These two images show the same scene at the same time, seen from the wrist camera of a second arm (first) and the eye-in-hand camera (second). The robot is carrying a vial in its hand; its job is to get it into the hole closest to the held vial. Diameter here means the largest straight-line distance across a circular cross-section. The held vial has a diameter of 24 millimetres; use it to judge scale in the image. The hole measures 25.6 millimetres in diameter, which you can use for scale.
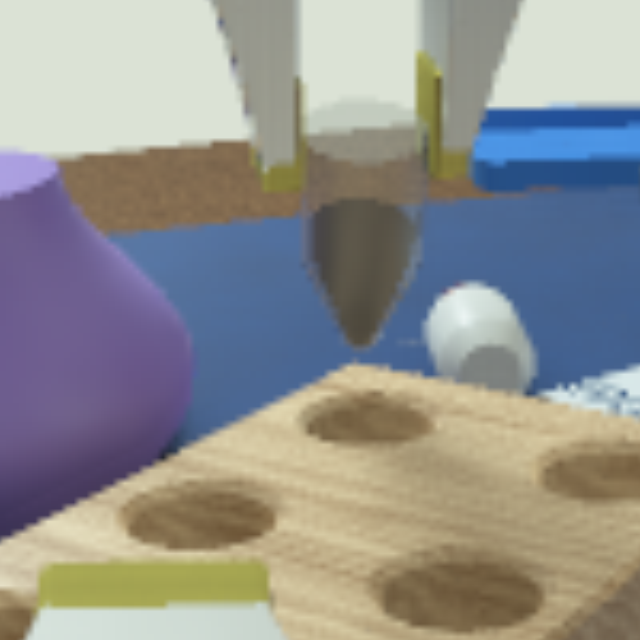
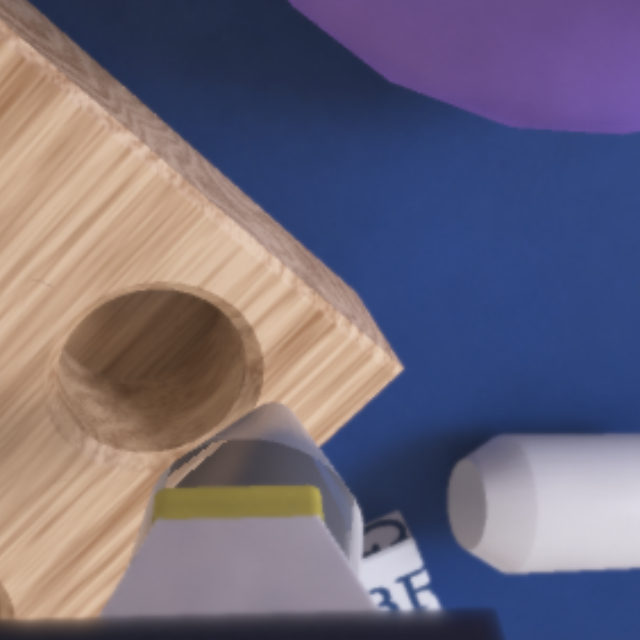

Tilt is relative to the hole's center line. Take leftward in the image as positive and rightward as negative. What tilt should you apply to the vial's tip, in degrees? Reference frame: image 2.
18°
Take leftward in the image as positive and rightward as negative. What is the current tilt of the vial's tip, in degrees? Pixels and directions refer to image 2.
-18°
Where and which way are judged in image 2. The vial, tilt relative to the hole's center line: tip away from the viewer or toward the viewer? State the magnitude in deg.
away, 5°
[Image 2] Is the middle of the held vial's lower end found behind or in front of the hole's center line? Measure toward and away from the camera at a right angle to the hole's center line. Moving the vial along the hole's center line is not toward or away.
behind
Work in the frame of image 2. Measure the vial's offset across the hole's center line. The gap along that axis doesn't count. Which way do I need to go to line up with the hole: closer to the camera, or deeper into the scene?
Closer to the camera.
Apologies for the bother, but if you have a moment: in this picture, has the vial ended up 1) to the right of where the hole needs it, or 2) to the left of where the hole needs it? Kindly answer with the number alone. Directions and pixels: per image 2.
1
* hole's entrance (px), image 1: (370, 417)
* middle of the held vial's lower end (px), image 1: (359, 341)
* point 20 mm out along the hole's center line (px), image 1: (367, 321)
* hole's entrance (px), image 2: (155, 382)
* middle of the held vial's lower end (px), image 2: (274, 422)
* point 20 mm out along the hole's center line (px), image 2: (177, 469)
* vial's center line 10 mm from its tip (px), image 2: (265, 468)
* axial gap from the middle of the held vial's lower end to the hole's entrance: 11 mm
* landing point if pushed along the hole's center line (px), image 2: (255, 376)
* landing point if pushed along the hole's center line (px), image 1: (360, 394)
